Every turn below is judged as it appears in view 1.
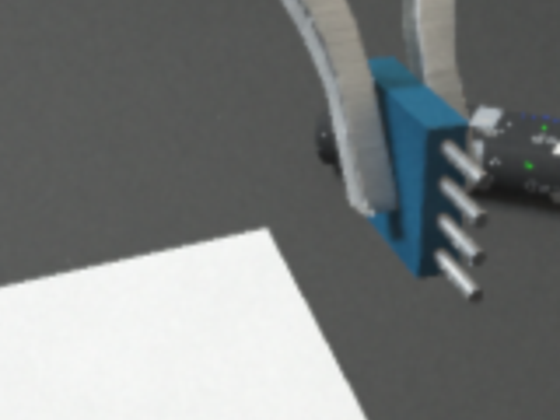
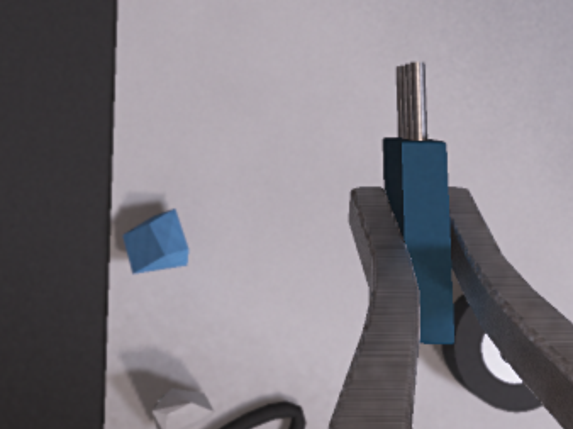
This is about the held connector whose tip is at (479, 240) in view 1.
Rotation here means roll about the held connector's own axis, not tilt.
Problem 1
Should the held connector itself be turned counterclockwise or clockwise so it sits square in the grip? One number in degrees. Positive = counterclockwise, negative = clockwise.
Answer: 5
